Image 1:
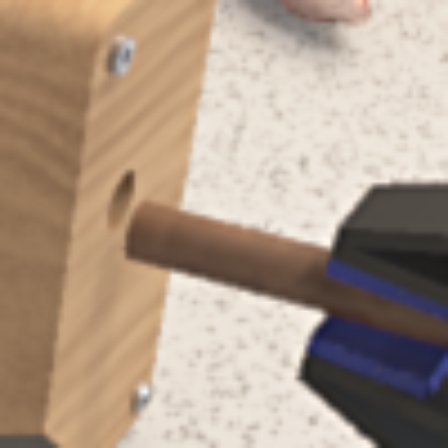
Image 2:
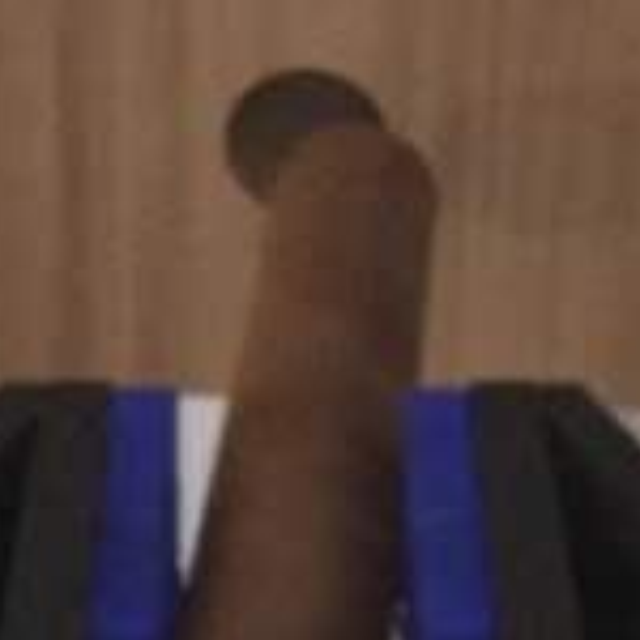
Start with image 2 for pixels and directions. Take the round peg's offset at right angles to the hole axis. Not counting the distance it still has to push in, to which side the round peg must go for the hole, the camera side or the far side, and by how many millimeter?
To the camera side, 1.2 mm.
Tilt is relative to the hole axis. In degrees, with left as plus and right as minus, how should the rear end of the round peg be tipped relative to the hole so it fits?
-4°
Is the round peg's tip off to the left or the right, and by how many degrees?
The right, 4°
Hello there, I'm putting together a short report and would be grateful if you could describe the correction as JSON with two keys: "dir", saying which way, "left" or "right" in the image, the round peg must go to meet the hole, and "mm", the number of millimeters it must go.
{"dir": "left", "mm": 2.6}
